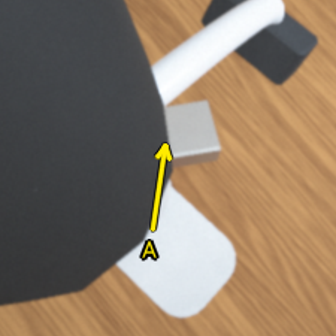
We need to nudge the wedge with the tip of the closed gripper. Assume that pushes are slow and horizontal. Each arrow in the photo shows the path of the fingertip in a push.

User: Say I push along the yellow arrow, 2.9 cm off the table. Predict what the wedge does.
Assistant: It slides, and turns clockwise by about 40° (seen from above).
